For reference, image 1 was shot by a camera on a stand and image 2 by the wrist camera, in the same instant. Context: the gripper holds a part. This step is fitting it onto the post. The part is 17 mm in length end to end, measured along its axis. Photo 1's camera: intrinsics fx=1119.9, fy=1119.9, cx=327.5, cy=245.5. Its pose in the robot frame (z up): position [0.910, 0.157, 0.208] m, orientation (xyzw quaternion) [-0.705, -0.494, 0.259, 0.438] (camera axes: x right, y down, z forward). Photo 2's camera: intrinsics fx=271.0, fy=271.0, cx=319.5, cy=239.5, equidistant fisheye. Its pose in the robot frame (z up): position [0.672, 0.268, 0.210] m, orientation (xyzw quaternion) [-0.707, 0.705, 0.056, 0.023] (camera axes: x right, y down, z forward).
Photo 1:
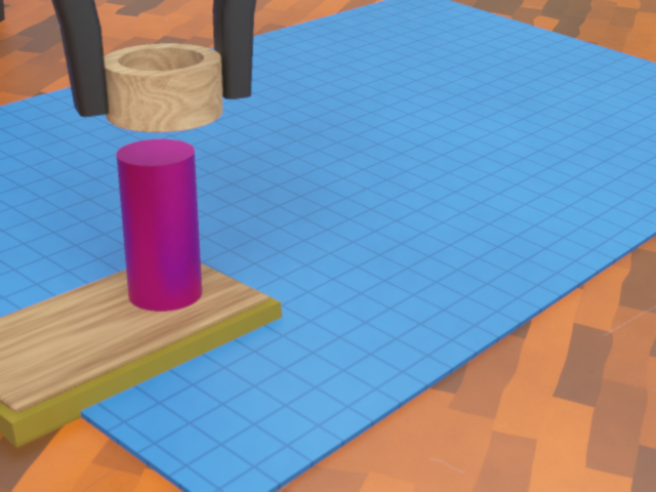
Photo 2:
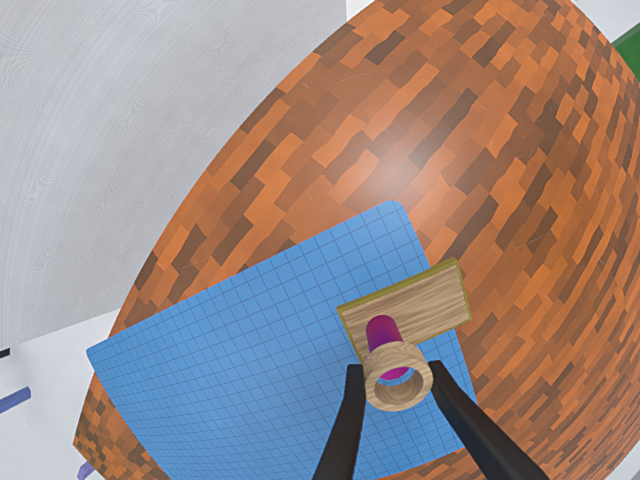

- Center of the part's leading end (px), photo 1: [164, 113]
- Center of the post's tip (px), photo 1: [155, 151]
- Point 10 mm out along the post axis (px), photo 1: [153, 122]
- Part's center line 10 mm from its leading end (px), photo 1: [162, 82]
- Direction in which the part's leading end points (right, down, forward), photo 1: [0.00, 0.91, 0.42]
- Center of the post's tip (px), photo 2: [391, 364]
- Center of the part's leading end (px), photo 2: [393, 368]
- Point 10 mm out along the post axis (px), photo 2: [394, 373]
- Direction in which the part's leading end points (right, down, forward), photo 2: [0.07, -0.14, 0.99]
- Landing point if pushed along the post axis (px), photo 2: [389, 355]
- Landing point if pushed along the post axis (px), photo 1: [167, 158]
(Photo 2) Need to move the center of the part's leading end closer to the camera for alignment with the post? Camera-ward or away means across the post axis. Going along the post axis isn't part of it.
No
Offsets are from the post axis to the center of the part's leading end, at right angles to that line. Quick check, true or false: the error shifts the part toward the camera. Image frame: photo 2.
True
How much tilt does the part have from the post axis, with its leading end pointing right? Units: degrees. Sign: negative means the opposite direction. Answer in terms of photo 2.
0
